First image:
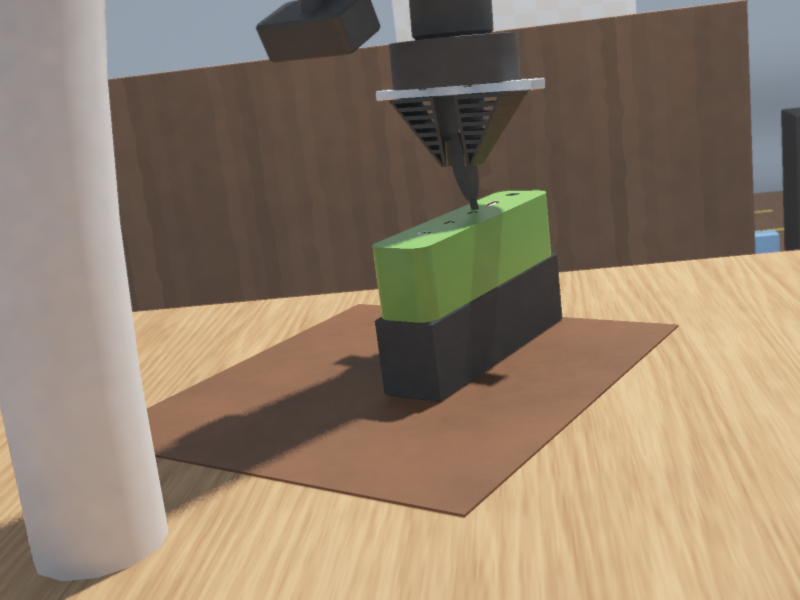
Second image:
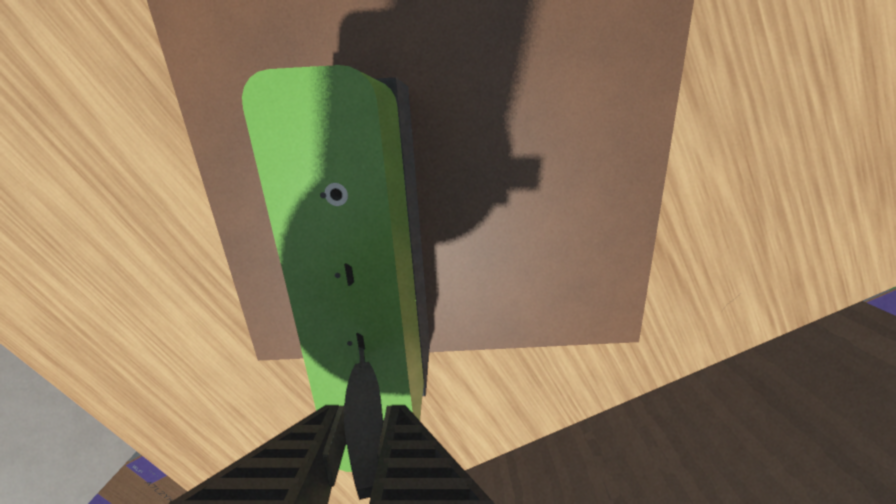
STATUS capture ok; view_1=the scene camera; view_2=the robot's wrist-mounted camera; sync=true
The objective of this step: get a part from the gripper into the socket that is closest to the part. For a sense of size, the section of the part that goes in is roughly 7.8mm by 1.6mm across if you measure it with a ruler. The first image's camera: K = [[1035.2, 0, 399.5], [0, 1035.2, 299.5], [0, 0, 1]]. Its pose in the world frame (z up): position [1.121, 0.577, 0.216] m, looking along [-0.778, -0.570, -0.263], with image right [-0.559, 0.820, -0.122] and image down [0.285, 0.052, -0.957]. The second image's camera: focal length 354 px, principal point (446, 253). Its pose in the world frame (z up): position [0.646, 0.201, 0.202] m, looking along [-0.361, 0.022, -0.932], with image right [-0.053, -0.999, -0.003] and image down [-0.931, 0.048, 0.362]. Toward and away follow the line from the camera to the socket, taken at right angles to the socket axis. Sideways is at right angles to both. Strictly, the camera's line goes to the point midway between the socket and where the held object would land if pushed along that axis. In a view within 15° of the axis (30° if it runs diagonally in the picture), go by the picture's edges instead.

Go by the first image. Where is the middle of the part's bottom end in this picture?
(474, 209)
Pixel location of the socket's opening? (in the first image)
(470, 212)
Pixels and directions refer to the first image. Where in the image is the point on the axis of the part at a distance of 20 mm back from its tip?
(467, 179)
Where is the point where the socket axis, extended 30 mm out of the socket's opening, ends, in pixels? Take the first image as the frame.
(465, 165)
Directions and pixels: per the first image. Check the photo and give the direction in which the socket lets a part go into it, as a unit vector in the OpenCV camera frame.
[0.12, 0.96, 0.26]
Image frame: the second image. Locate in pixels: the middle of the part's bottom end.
(362, 354)
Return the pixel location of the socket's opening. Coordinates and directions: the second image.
(360, 342)
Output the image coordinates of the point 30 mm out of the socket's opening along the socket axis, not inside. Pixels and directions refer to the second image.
(337, 403)
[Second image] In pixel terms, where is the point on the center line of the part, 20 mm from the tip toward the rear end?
(363, 397)
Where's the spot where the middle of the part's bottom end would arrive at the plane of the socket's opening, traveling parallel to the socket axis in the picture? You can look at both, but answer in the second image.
(362, 353)
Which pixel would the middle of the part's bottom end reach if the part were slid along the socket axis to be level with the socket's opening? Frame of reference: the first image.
(474, 210)
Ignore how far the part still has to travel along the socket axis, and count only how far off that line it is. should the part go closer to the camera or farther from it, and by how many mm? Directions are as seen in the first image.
closer to the camera, 4.2 mm
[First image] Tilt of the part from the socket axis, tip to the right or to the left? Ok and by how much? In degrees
7 degrees right
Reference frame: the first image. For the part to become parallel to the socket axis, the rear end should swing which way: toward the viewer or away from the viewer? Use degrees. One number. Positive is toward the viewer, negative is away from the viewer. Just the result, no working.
14
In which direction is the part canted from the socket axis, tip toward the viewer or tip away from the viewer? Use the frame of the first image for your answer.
Toward
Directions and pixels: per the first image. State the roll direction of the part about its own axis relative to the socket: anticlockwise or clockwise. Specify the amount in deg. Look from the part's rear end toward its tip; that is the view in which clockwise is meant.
3 degrees clockwise
